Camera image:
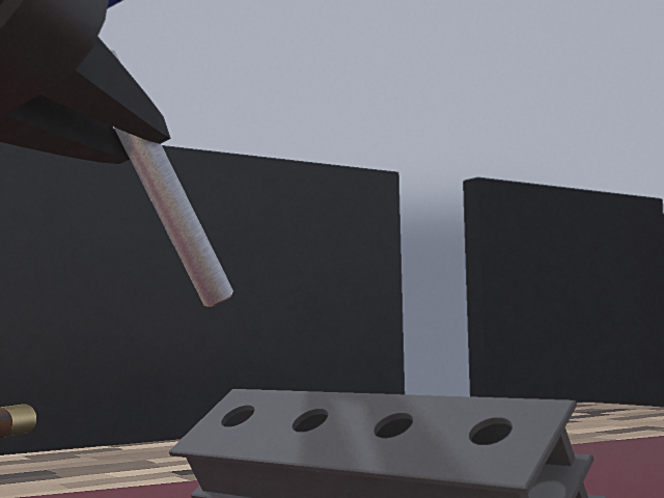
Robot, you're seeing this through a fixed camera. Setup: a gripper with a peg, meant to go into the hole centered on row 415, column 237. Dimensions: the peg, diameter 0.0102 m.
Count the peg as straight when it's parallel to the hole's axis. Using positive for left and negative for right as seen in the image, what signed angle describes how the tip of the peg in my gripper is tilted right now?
-2°
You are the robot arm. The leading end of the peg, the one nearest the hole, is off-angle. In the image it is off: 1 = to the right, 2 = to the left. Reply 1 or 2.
1
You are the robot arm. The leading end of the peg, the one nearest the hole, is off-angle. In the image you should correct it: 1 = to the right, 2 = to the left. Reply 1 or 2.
2
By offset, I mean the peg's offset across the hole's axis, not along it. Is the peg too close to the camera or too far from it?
Too far
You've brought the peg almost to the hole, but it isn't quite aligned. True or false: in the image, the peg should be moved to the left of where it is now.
True
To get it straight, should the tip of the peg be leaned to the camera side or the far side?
Lean it 5° to the far side.
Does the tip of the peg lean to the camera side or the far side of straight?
It leans to the camera side, by 5°.
